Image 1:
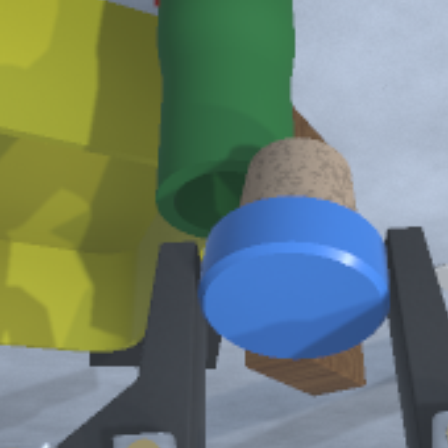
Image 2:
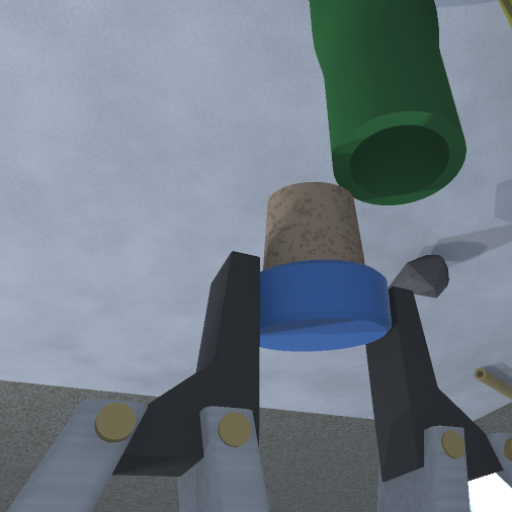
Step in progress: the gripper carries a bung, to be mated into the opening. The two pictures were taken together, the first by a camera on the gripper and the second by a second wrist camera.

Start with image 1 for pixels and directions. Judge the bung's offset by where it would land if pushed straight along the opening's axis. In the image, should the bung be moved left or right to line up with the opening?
Left
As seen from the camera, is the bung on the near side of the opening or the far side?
near
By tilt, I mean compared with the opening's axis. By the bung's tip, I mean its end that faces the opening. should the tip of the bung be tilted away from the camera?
no
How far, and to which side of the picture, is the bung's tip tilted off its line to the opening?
5° to the right
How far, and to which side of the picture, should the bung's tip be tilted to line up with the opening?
5° to the left
